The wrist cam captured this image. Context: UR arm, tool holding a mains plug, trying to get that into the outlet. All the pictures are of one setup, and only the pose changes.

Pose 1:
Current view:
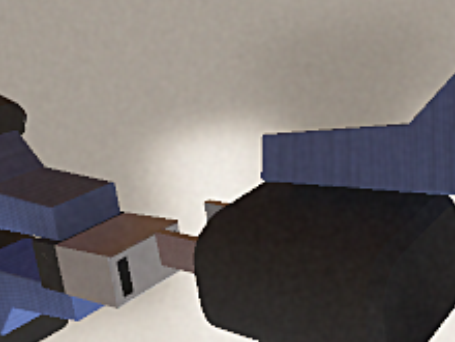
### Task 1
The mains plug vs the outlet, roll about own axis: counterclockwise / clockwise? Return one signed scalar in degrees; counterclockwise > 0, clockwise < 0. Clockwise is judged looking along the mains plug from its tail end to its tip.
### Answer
3

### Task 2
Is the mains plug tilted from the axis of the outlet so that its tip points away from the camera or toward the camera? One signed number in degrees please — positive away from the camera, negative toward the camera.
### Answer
-1

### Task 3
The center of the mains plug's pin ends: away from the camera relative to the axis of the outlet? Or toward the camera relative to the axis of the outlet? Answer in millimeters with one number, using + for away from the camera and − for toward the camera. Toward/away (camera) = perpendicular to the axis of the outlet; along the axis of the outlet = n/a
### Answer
-3.3

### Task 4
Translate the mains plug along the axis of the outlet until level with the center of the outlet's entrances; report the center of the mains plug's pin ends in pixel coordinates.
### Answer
(145, 224)

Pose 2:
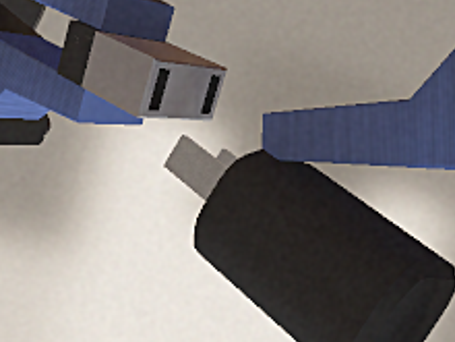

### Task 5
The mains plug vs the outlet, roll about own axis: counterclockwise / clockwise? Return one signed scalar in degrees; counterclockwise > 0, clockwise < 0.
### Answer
-13

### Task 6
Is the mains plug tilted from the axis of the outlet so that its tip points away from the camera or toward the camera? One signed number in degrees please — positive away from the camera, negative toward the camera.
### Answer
-4

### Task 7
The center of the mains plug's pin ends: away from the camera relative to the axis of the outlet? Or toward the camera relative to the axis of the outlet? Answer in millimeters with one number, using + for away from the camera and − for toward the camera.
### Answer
6.8

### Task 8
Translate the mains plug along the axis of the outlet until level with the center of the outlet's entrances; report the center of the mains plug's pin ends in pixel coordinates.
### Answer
(184, 150)

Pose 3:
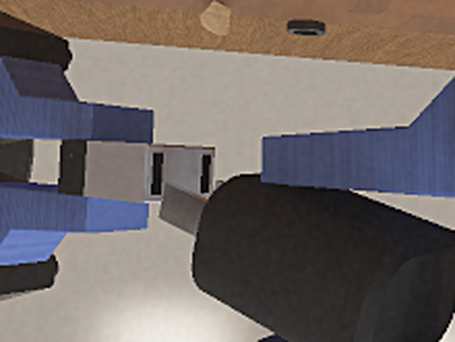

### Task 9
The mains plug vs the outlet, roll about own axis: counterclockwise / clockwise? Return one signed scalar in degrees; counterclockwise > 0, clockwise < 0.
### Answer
2

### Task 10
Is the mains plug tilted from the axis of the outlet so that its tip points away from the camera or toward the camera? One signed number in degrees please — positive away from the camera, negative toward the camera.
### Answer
0

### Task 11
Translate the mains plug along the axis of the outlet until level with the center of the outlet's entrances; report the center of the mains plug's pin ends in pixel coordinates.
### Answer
(181, 196)

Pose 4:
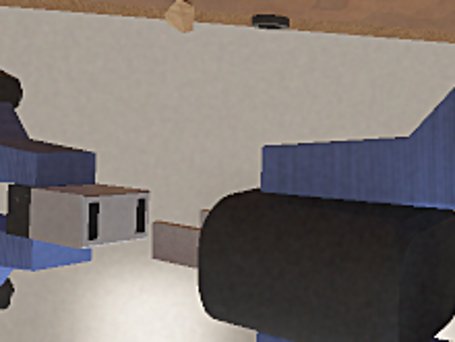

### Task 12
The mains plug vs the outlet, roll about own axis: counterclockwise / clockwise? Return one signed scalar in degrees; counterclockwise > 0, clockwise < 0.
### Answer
4

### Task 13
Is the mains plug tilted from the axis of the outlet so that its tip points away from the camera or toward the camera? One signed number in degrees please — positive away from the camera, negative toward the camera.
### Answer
-2

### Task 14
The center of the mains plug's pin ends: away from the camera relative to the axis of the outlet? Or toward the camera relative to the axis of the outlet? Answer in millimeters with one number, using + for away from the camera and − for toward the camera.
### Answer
-5.0

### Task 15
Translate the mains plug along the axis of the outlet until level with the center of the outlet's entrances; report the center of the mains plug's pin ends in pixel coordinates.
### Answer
(98, 219)

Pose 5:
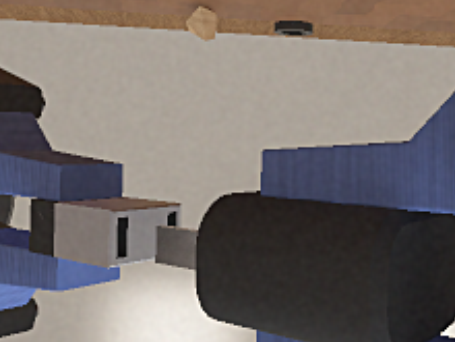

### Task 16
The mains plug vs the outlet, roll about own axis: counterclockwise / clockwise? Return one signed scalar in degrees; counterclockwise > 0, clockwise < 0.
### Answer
0

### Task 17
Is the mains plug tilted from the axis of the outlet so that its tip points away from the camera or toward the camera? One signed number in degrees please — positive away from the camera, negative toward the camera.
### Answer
0

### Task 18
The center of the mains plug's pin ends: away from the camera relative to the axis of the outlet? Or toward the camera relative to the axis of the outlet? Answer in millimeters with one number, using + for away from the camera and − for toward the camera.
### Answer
0.0

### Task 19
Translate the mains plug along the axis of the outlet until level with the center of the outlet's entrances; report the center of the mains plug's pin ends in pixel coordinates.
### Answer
(148, 234)
